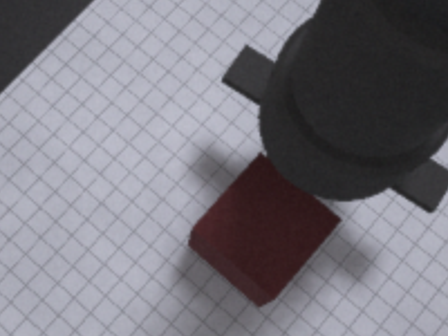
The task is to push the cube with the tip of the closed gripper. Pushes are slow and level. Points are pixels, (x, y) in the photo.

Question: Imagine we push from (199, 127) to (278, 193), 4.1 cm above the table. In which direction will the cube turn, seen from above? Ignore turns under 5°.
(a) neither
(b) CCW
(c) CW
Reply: c
